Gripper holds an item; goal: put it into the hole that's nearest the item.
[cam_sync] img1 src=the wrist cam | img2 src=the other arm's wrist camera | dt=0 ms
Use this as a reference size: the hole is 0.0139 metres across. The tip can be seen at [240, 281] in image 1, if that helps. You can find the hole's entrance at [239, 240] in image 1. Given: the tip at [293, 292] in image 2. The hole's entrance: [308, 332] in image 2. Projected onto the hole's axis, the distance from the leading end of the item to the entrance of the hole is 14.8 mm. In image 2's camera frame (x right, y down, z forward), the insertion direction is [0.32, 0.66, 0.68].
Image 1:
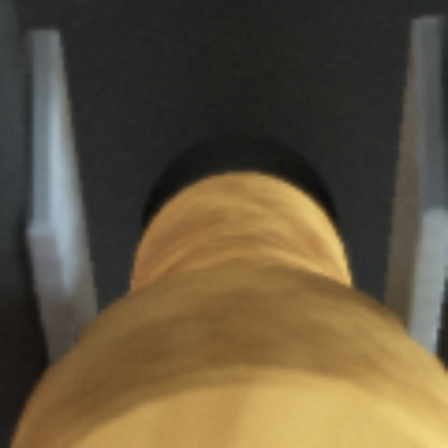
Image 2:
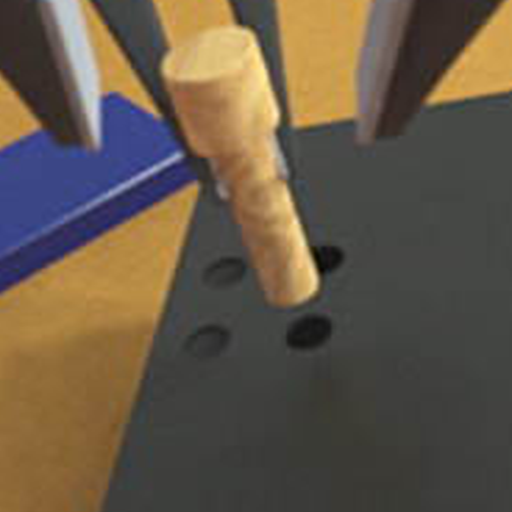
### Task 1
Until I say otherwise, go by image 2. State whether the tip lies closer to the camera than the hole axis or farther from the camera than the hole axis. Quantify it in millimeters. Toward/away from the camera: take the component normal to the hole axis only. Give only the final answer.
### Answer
0 mm

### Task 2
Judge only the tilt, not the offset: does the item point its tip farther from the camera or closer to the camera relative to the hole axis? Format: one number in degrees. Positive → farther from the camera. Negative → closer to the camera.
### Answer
0.0
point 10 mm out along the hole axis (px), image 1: [239, 267]
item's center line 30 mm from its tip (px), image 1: [242, 394]
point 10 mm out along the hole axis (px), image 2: [298, 305]
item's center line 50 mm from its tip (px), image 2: [236, 135]
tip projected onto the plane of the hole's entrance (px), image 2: [308, 332]
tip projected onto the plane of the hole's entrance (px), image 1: [239, 240]
